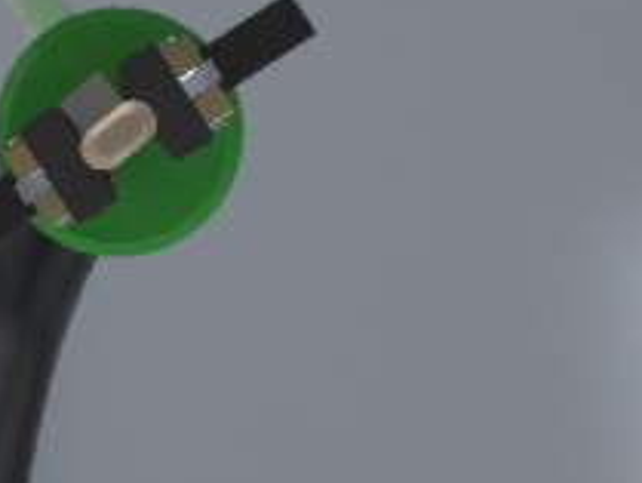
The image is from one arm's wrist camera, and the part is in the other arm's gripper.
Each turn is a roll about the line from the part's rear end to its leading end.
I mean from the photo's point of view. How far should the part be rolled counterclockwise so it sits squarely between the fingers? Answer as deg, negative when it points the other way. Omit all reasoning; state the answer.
-6.1
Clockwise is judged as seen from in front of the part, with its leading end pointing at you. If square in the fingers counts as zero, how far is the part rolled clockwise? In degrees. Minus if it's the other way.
-6.1
